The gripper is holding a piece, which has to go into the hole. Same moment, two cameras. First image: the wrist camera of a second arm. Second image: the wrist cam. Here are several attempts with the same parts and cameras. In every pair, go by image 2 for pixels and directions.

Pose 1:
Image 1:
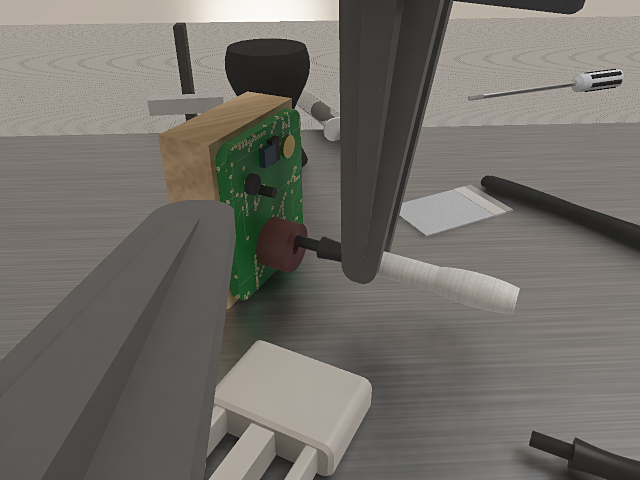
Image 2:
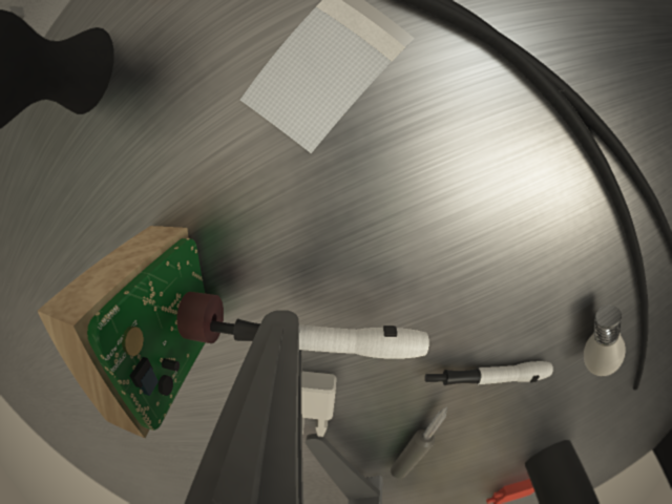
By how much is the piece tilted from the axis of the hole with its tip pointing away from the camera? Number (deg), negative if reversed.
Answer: -1

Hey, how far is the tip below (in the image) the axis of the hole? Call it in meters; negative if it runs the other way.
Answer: 0.0022

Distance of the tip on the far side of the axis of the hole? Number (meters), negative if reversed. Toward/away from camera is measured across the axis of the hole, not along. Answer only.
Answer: -0.0023

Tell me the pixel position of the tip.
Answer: (212,326)

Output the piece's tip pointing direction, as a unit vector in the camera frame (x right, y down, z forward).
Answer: [-1.00, -0.07, 0.01]

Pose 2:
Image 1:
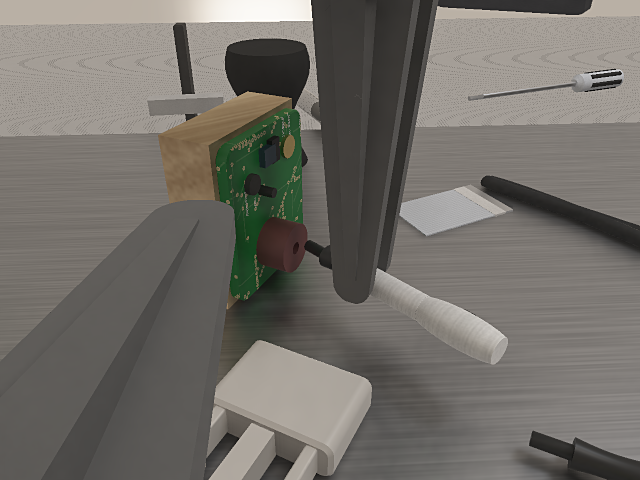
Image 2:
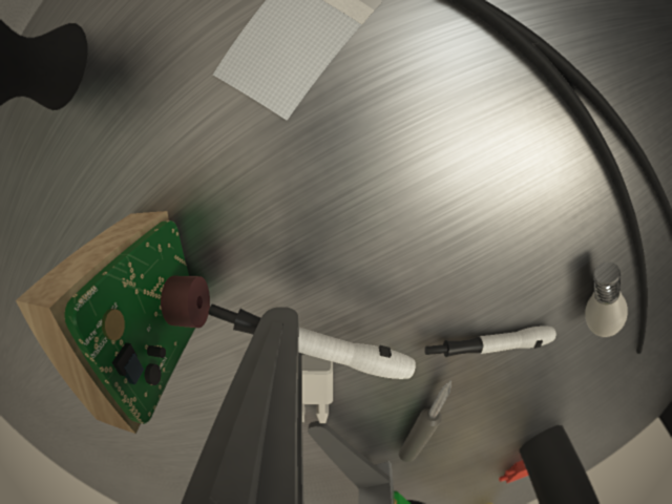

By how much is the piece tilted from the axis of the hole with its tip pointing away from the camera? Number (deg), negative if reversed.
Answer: -12

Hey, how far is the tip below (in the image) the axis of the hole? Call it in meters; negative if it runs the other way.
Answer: 0.0020

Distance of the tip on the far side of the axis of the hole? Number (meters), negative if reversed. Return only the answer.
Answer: -0.0019

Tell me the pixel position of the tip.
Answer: (210,309)

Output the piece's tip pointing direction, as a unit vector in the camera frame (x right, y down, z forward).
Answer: [-0.93, -0.33, -0.14]

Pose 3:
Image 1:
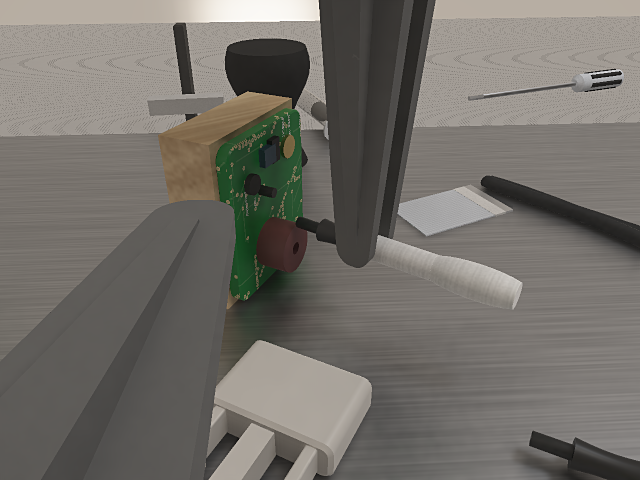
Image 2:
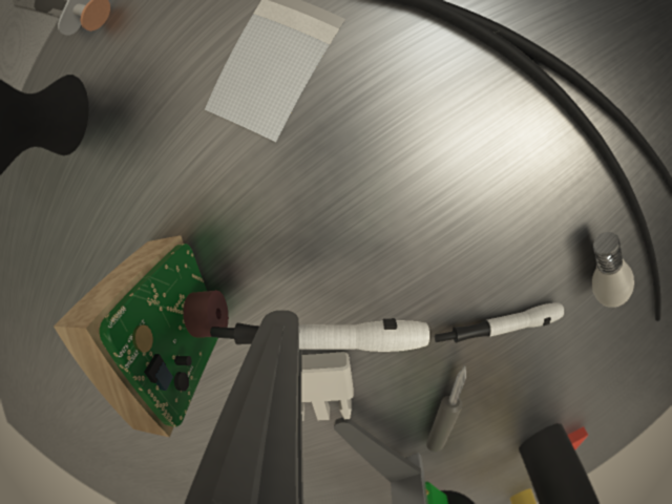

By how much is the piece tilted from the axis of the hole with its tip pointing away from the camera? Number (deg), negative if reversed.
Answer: -5

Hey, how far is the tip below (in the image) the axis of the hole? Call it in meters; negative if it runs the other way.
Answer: 0.0060

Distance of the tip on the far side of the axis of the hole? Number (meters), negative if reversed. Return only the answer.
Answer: -0.0081

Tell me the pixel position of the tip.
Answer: (212,331)

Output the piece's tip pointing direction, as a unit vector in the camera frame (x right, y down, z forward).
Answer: [-1.00, 0.00, 0.00]

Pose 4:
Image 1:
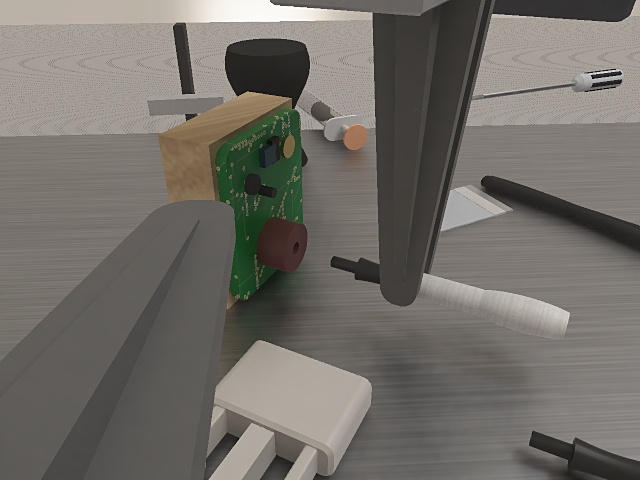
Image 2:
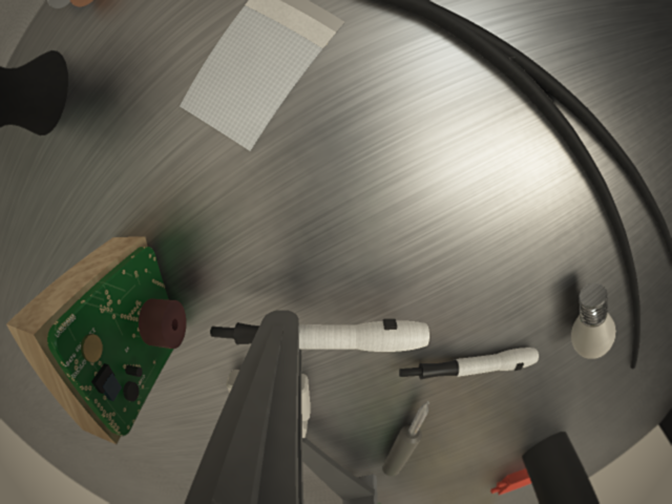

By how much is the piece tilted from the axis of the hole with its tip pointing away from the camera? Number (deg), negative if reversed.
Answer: 0

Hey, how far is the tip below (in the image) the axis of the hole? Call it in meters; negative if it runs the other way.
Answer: 0.0011

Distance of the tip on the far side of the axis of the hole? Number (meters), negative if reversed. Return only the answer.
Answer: 0.0010

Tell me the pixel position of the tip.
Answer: (212,331)

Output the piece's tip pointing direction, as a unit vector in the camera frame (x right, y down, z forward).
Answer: [-1.00, 0.00, 0.00]
